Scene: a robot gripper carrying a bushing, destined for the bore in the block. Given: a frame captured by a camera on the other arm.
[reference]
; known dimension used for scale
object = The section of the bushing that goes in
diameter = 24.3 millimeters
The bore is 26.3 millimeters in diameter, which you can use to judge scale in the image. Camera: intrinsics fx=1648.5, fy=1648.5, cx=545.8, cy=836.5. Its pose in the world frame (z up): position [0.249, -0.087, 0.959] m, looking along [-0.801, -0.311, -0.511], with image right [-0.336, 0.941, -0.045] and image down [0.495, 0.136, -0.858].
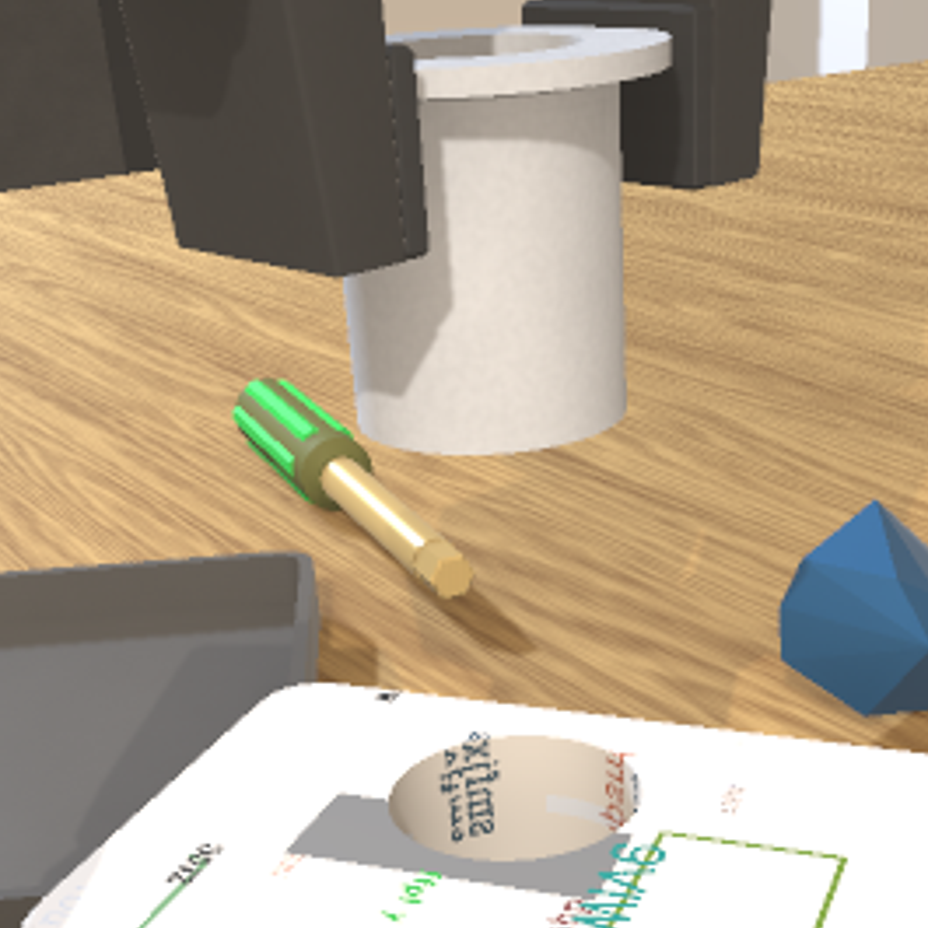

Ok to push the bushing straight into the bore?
Not yet. Shift the bushing 1 mm away from the camera. Then slide it straight in.
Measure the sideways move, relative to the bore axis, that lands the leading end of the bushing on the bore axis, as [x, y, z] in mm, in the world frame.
[-0.8, -0.4, 0.0]
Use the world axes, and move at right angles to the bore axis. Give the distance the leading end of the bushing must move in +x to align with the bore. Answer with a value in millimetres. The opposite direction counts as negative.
-1
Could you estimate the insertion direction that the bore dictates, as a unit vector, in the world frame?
[0.00, 0.00, -1.00]
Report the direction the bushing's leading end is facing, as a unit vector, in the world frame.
[0.00, 0.00, -1.00]
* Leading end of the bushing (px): x=492, y=413
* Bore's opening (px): x=515, y=793
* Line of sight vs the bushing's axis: 73.9 degrees
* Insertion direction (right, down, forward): [0.04, 0.86, 0.51]
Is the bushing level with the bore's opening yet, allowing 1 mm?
No
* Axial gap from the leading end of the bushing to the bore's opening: 40 mm
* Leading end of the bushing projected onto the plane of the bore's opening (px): x=516, y=798
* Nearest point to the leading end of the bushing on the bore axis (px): x=491, y=410
